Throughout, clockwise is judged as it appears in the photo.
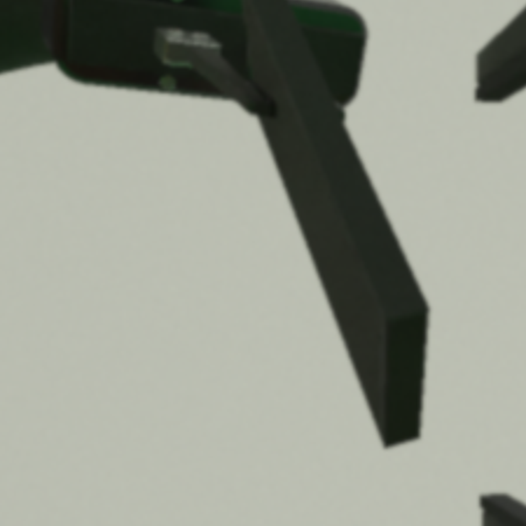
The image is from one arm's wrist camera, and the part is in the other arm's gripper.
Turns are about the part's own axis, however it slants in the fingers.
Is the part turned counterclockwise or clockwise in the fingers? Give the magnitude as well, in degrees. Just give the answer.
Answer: Counterclockwise, 18 degrees

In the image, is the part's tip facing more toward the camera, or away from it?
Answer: Toward
